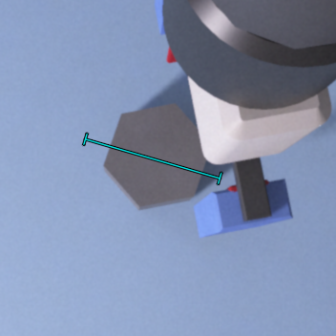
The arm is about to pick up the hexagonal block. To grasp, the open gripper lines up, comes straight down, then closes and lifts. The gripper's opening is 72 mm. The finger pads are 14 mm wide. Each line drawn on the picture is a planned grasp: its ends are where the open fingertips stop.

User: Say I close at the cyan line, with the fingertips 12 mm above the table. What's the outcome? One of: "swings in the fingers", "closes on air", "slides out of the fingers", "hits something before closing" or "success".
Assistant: success
